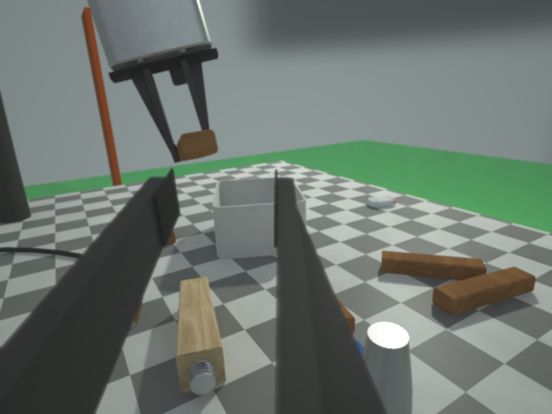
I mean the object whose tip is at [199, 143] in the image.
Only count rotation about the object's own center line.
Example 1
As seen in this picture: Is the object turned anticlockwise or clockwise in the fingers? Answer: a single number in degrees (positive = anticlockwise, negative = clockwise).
-5

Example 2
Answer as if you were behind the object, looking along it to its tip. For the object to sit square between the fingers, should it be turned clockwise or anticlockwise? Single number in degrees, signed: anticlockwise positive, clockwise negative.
-5
